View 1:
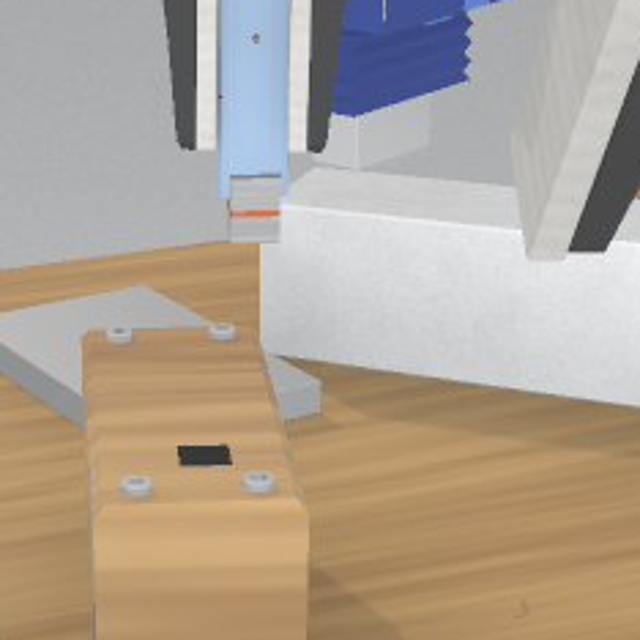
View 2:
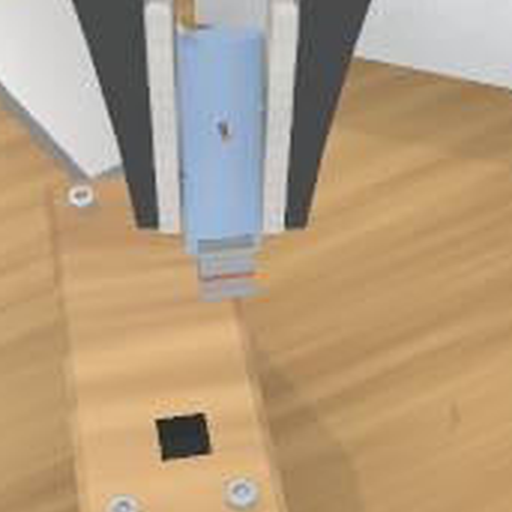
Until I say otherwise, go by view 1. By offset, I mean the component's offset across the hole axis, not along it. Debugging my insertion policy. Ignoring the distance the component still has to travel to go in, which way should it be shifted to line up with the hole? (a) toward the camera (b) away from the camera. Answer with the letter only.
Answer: a
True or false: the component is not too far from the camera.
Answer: False
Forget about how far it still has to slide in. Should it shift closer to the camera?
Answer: Yes
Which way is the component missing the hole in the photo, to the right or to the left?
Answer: It's missing it to the right.
